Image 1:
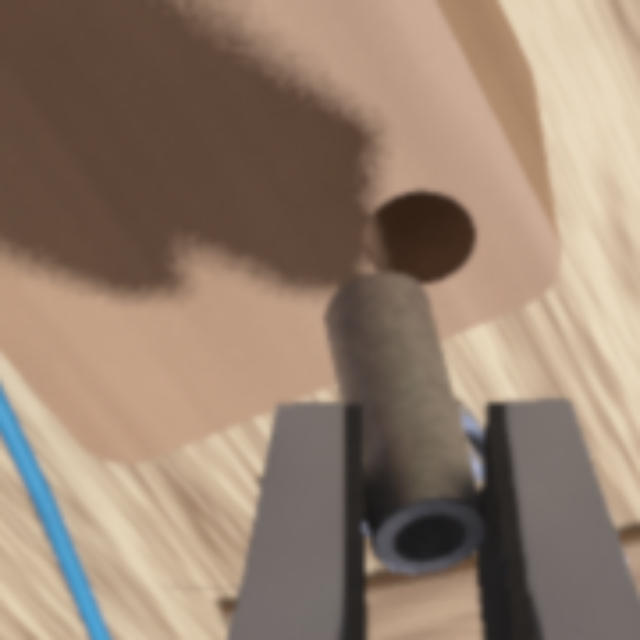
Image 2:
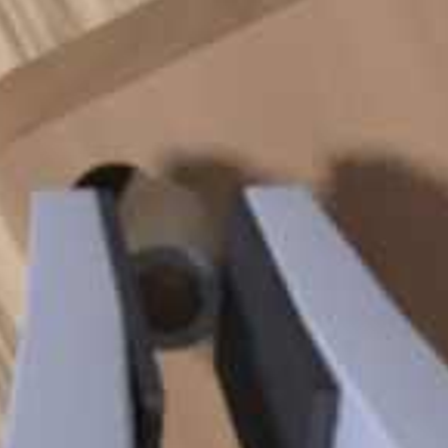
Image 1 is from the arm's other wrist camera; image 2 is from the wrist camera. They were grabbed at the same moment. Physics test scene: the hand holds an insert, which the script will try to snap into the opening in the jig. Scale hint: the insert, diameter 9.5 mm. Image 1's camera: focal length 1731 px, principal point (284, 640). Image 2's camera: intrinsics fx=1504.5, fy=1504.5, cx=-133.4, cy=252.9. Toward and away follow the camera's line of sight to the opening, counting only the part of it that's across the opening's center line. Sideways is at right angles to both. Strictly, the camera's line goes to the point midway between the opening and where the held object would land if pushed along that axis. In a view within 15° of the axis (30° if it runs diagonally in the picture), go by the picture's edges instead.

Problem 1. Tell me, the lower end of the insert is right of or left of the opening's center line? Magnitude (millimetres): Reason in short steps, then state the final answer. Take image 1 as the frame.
Tip at (377, 313), opening at (419, 239)
Gap along the axis ≈ 9.6 mm
Pushed straight in, it lands at (375, 248)
Its miss has a component of 45.2 px left
Scale that way ≈ 10.94 px/mm
Offset = 45.2 / 10.94 = 4.1 mm
So: 4.1 mm left
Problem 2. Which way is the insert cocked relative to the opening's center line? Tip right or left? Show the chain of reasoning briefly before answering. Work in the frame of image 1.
Tip at (377, 313)
20 mm back along its center line: (416, 483)
If it were straight, that would be at (382, 467)
The difference has a component of 33.4 px right
At about 12.37 px/mm, that's 33.4 / 12.37 = 2.7 mm
Its back end leans asin(2.7 / 20) = 8° that way, so its tip points left
So: left
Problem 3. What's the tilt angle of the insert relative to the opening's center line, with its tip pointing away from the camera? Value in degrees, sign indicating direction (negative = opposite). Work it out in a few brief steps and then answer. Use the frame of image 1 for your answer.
Tip at (377, 313)
20 mm back along its center line: (416, 483)
If it were straight, that would be at (382, 467)
The difference has a component of 21.2 px farther from the camera
At about 9.09 px/mm, that's 21.2 / 9.09 = 2.3 mm
Its back end leans asin(2.3 / 20) = 7° that way, so its tip points closer to the camera
So: -7
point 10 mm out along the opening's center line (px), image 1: (424, 306)
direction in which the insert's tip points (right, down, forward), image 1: [-0.13, -0.80, 0.58]
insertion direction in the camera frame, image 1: [0.01, -0.75, 0.67]
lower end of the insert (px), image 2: (165, 229)
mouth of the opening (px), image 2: (114, 208)
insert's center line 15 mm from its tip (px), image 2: (166, 267)
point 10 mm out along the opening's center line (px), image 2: (125, 240)
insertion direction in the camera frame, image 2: [0.04, -0.35, 0.94]
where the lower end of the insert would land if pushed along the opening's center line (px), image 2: (153, 199)
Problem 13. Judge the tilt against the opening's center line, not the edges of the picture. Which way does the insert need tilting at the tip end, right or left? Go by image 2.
Left
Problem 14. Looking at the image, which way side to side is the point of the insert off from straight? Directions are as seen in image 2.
Right
